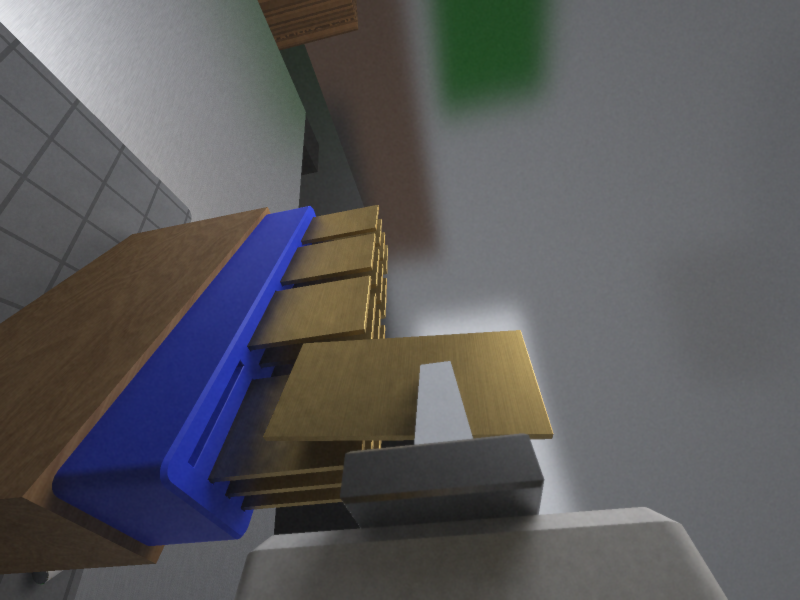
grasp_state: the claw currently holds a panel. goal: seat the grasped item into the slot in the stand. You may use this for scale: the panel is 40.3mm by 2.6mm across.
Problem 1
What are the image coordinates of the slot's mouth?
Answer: (220, 406)

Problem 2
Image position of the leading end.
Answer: (286, 386)

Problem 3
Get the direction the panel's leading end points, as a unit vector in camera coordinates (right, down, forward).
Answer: [-0.98, 0.08, 0.17]

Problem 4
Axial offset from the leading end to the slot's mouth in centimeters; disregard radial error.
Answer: 2.35 cm

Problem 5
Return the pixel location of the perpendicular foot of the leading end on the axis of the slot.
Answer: (282, 398)

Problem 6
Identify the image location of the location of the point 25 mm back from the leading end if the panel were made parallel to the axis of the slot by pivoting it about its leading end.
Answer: (354, 377)

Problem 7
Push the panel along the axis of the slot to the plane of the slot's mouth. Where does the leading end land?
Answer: (226, 393)

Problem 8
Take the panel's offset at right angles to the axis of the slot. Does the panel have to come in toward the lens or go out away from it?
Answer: in

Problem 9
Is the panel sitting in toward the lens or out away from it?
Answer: out

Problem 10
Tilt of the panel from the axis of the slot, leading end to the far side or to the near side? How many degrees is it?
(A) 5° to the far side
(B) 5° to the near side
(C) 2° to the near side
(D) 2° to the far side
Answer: D

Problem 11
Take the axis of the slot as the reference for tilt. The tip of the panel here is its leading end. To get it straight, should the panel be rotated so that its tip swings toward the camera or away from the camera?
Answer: Toward the camera

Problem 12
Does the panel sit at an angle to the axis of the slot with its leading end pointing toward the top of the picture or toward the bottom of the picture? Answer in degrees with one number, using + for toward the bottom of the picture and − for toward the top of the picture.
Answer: -5
